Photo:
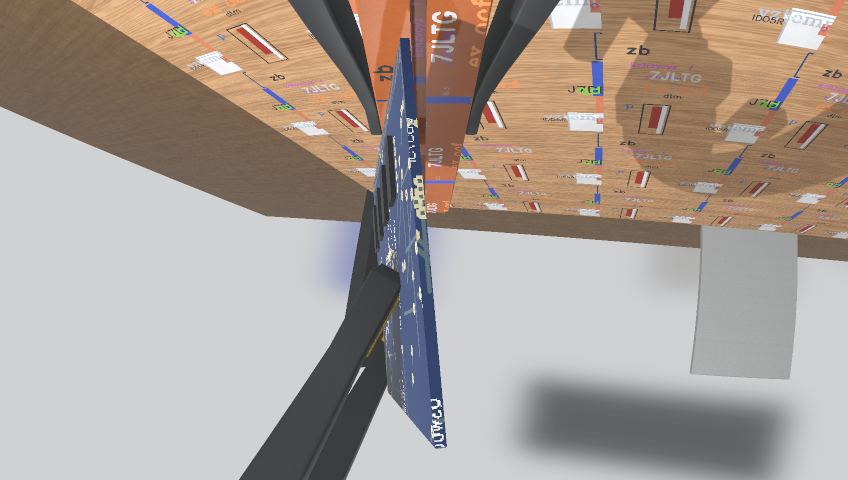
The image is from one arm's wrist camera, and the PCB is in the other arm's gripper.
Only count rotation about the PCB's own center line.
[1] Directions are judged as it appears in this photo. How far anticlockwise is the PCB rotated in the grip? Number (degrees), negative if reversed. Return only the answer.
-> -16

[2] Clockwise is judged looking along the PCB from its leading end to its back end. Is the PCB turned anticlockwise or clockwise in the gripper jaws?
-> anticlockwise

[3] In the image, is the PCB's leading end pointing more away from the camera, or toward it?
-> away

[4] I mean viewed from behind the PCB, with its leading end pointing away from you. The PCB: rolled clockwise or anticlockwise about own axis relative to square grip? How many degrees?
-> 16 deg clockwise

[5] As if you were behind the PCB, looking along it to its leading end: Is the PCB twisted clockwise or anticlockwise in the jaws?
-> clockwise
